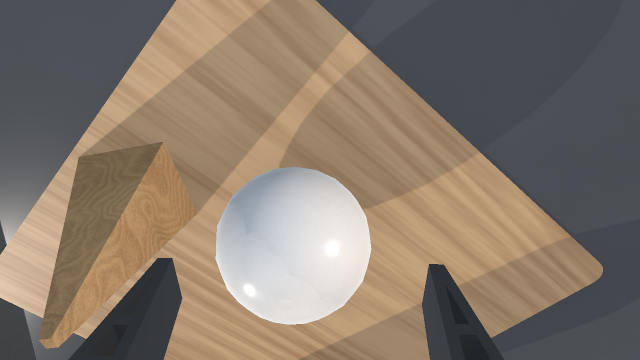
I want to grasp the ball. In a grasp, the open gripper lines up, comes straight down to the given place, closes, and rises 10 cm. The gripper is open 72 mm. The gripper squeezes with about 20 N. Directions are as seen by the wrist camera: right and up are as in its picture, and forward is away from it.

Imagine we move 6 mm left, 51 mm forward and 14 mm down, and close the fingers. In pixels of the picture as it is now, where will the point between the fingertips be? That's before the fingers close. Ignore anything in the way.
[291, 290]

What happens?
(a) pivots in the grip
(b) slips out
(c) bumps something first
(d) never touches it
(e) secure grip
b

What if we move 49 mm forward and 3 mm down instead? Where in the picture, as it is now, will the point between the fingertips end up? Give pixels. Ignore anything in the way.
[305, 262]

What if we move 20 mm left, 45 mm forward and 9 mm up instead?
[252, 233]
